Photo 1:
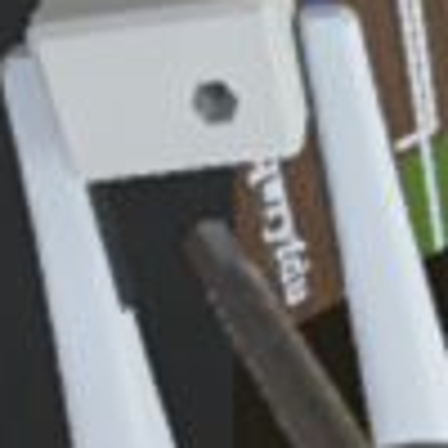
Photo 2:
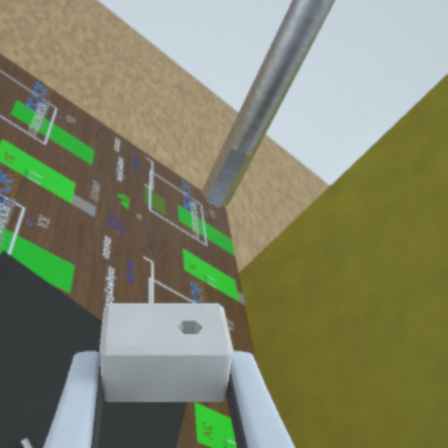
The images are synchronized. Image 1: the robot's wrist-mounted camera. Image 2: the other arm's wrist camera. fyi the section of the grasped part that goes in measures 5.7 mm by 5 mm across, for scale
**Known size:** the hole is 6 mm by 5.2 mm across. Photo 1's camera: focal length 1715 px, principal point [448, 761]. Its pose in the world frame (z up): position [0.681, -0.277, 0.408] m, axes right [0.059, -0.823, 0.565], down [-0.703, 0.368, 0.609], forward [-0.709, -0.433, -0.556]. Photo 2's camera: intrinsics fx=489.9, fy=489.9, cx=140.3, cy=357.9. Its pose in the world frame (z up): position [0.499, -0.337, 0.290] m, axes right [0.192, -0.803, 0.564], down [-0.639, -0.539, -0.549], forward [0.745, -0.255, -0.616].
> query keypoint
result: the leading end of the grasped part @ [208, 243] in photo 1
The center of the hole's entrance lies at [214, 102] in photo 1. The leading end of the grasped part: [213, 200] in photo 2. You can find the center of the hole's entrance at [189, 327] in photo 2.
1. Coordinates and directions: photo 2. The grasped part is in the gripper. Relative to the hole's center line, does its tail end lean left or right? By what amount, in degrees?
21° right
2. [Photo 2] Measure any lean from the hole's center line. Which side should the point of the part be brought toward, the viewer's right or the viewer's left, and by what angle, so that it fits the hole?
The viewer's right, 21°
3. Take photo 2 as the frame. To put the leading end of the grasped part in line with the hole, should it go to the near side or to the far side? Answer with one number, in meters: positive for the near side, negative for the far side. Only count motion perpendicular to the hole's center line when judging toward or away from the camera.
-0.002
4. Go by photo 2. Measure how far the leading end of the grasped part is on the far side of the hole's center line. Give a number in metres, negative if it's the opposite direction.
-0.002
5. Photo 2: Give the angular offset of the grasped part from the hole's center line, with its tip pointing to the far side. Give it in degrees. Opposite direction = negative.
-3
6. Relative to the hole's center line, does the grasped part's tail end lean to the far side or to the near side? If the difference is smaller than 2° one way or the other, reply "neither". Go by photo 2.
Far side
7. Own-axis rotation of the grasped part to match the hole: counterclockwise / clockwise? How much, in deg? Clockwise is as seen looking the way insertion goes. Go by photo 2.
12° counterclockwise
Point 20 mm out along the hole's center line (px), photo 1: [195, 182]
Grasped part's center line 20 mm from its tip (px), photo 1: [259, 327]
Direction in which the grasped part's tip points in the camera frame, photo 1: [-0.35, -0.63, 0.70]
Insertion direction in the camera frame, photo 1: [0.01, -0.71, 0.70]
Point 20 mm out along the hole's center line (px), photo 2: [196, 248]
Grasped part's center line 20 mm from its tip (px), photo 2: [269, 88]
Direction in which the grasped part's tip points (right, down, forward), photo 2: [-0.36, 0.71, 0.60]
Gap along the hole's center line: 0.031 m
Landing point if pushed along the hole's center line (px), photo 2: [200, 332]
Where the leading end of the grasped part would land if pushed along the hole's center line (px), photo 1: [236, 115]
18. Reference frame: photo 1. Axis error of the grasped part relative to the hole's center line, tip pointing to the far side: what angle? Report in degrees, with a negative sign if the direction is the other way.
10
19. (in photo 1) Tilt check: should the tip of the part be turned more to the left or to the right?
right
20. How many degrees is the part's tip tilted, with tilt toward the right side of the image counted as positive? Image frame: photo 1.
-19°
